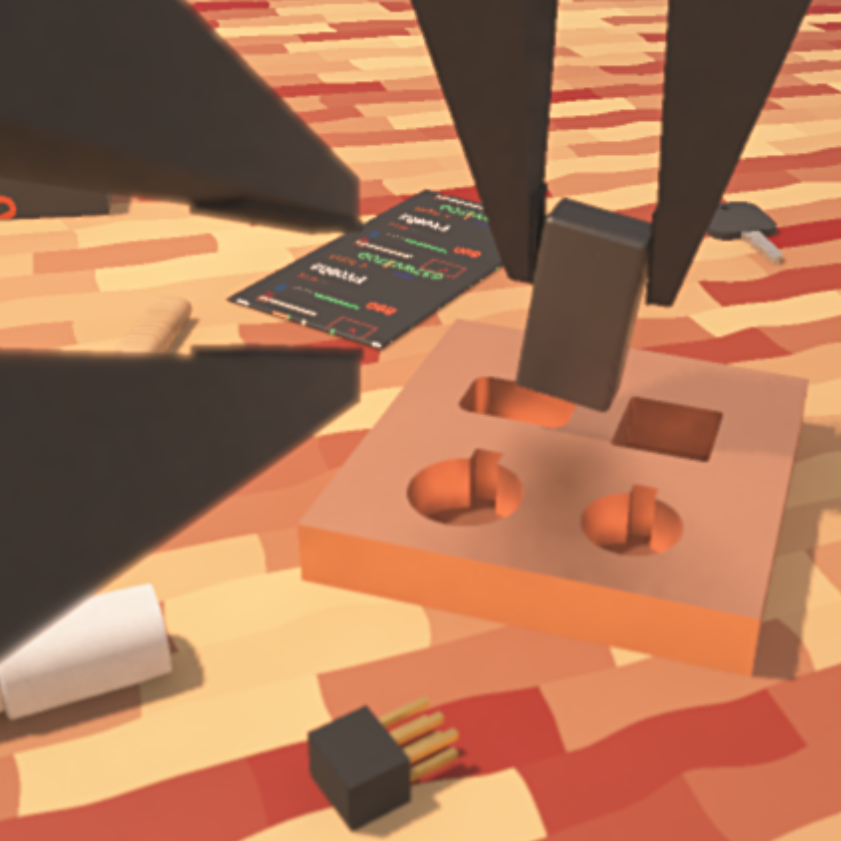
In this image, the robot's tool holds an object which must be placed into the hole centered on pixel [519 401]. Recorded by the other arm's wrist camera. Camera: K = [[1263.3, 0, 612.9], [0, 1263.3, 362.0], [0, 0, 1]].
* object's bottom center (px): [567, 386]
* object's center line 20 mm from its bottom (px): [582, 318]
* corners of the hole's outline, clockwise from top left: [477, 374], [583, 393], [564, 429], [453, 409]
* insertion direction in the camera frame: [-0.07, 0.87, 0.49]
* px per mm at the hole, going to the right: 3.9
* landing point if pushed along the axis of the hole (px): [565, 421]
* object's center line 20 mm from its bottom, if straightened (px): [571, 315]
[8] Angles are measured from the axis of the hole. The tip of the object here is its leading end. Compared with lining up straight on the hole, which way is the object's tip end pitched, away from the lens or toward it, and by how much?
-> Away from the lens, 2.6°
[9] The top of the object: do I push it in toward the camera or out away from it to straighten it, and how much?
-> Out away from the camera, 2.6 degrees
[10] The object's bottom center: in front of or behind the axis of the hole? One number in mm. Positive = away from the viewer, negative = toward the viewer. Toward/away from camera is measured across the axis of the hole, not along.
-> -8.9
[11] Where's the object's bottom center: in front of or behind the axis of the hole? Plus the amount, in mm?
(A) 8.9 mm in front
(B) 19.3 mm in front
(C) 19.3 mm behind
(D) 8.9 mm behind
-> A
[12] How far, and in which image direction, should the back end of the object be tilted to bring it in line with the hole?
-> 7.5° to the left
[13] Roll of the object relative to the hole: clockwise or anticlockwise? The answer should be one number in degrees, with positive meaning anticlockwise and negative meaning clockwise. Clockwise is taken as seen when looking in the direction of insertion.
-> -0.8
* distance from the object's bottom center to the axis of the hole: 15.0 mm
